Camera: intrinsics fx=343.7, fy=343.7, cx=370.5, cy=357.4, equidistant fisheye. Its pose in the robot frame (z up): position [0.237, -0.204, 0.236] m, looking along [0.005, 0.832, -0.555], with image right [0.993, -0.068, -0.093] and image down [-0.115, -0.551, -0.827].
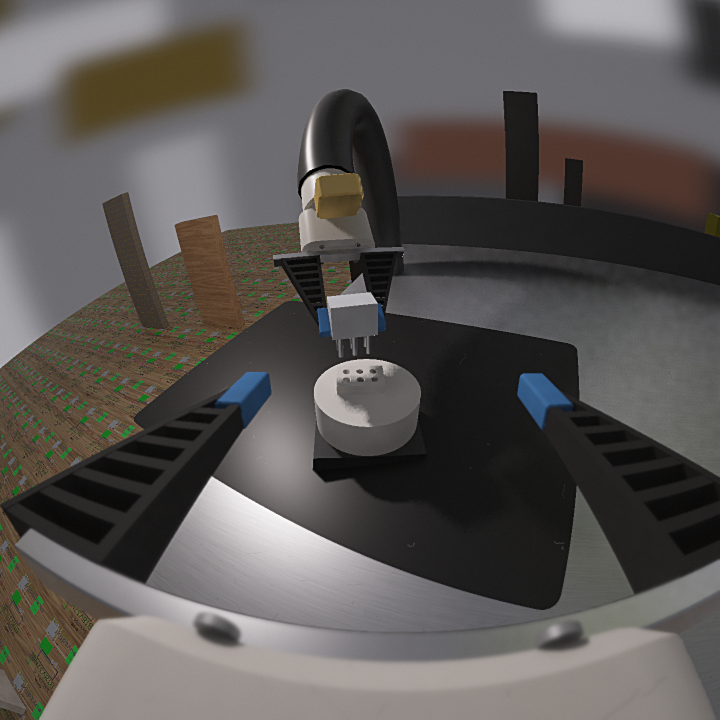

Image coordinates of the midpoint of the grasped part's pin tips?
(353, 350)
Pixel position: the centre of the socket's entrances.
(360, 375)
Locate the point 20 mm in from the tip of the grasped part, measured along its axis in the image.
(352, 330)
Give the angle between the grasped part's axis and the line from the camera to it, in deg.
59
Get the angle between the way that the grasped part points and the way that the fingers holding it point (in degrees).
57
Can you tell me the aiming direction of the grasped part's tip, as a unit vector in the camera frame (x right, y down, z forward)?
[0.01, 0.85, 0.53]
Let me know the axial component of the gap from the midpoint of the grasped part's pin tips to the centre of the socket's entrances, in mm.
21.6
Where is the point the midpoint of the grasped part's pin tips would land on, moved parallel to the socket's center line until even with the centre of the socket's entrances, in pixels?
(354, 371)
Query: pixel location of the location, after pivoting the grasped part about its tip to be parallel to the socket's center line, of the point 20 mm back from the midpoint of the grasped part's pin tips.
(353, 330)
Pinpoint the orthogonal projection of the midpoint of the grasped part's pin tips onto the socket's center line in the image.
(360, 354)
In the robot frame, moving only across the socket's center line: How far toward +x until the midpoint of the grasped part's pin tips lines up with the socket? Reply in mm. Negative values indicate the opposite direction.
5.4
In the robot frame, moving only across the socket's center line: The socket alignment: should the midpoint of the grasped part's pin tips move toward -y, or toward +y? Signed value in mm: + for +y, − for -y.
-6.8
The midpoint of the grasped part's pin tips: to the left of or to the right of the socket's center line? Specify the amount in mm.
5.6 mm left
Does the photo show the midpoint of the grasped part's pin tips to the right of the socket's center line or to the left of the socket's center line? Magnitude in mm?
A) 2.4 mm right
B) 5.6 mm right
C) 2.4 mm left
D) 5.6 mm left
D
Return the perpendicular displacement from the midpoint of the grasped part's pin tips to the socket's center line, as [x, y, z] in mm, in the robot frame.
[5.4, -6.8, -0.6]
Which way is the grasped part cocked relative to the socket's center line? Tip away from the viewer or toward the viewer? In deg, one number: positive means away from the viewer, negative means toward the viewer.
-1
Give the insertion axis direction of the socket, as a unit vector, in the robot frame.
[-0.11, 0.00, -0.99]
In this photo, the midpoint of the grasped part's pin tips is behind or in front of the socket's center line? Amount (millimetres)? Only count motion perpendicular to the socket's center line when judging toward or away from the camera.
6.7 mm behind
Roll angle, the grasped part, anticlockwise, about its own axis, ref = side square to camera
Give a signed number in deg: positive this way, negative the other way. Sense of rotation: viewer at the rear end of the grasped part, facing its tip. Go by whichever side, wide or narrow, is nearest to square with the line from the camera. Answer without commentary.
9
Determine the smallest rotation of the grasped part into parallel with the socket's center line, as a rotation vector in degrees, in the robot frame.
[1, 2, 0]
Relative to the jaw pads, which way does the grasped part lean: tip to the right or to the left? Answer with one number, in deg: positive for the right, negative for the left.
1
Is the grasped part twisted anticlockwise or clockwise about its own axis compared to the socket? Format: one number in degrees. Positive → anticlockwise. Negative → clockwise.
9
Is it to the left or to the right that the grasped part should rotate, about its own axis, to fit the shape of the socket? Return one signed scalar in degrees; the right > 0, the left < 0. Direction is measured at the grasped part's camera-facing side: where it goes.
-9
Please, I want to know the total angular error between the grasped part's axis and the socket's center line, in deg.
2
